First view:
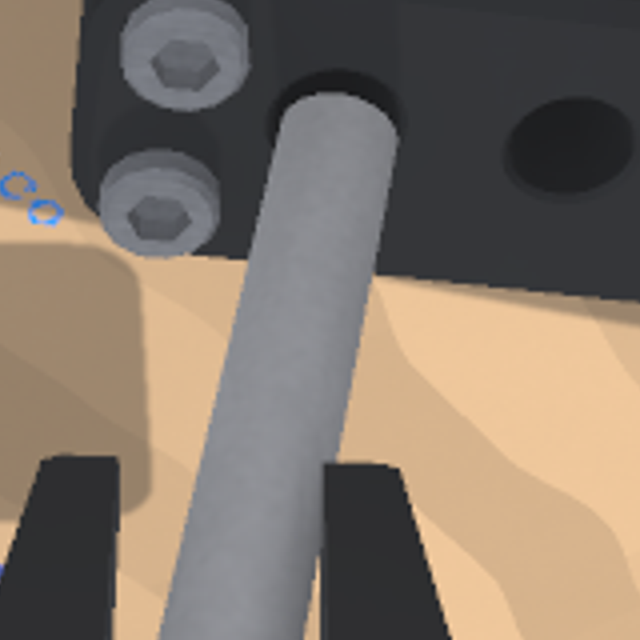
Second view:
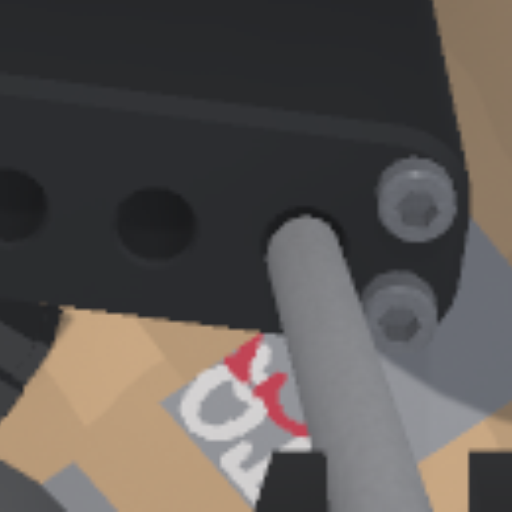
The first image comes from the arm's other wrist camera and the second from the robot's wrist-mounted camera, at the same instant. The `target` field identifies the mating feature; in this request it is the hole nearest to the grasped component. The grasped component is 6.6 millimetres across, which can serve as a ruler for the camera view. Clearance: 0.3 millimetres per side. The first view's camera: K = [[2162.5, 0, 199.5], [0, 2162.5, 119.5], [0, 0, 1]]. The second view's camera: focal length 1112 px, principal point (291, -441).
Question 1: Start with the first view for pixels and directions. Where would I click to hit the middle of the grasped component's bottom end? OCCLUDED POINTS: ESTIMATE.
(339, 134)
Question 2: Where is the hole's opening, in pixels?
(336, 124)
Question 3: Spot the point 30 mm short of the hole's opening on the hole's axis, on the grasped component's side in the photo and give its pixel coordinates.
(362, 543)
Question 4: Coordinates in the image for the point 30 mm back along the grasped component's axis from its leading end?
(239, 599)
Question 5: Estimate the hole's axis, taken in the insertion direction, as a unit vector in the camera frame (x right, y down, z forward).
[0.01, -0.63, 0.77]
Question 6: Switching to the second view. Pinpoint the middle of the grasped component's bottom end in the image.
(302, 254)
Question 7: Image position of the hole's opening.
(304, 247)
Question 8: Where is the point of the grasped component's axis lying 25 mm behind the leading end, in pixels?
(370, 480)
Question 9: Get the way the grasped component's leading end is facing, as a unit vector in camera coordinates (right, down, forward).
[-0.17, 0.00, 0.99]
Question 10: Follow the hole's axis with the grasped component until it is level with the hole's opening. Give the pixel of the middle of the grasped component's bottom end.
(302, 247)
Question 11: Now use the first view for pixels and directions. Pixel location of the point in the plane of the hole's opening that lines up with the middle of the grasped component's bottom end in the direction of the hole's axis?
(338, 125)
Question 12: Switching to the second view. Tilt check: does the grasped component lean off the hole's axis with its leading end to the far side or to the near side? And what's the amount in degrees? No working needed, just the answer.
far side, 8 degrees
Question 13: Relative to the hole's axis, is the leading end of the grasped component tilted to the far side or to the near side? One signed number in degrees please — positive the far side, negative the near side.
+8
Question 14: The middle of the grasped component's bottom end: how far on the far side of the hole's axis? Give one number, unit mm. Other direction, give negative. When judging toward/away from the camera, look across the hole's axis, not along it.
0.0
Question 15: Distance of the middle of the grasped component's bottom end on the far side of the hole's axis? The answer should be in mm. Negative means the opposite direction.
0.0
